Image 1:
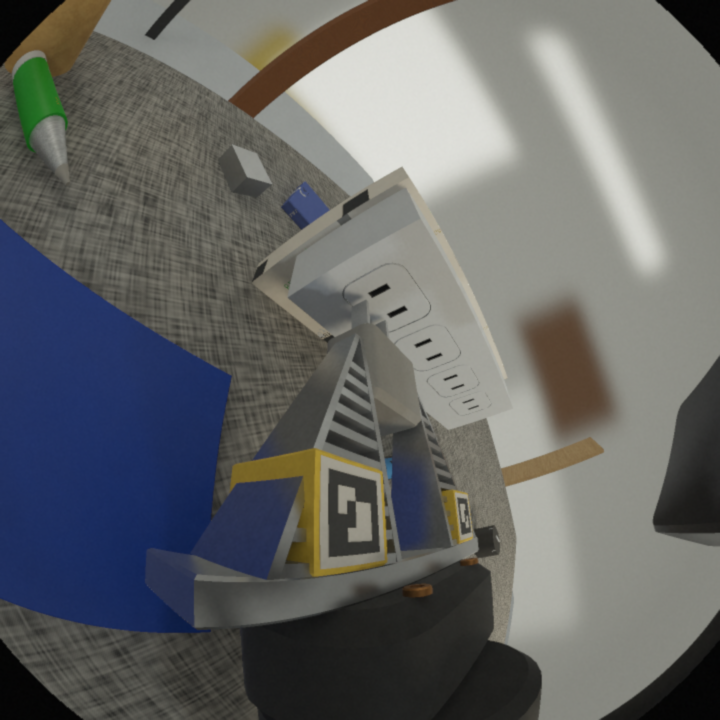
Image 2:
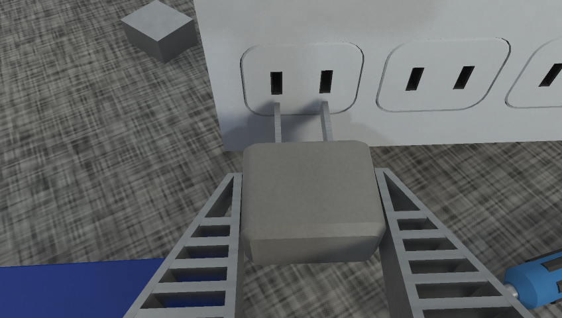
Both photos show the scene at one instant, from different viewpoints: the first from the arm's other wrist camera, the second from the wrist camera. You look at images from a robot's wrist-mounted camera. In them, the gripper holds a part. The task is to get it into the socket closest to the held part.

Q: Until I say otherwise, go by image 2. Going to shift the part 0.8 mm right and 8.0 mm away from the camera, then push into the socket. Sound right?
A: Not yet. That move goes the wrong way. Move the part 0.8 mm right and 8.0 mm towards the camera. Then push it straight in.
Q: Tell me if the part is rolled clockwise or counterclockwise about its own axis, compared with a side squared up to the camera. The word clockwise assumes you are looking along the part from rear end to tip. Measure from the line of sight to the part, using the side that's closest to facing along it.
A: clockwise
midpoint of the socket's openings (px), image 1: (388,301)
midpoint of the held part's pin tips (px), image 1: (369,313)
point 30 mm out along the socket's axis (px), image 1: (398,373)
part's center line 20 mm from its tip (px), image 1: (373,358)
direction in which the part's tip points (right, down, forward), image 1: [-0.03, -0.80, 0.60]
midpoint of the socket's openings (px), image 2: (301,82)
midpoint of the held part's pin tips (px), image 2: (300,109)
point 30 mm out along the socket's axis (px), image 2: (310,180)
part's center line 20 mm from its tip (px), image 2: (305,169)
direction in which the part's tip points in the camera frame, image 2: [-0.03, -0.80, 0.60]
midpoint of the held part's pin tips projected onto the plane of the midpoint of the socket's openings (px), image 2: (300,105)
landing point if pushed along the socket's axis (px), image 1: (369,311)
